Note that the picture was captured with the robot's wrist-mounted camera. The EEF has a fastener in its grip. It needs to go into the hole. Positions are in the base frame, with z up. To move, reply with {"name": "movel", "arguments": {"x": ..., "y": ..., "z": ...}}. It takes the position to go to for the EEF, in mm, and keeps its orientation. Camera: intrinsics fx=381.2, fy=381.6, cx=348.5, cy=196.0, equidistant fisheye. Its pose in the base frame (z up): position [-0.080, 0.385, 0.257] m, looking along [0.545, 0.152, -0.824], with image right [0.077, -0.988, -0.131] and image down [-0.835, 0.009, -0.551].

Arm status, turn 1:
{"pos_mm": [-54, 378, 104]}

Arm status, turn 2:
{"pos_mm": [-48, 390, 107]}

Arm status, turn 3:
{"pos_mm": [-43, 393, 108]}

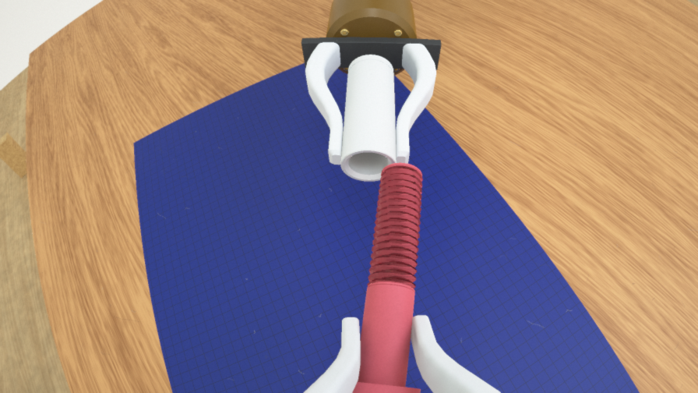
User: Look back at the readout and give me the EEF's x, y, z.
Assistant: [-43, 393, 108]

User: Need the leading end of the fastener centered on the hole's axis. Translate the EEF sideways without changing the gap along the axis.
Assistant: {"name": "movel", "arguments": {"x": -43, "y": 410, "z": 99}}
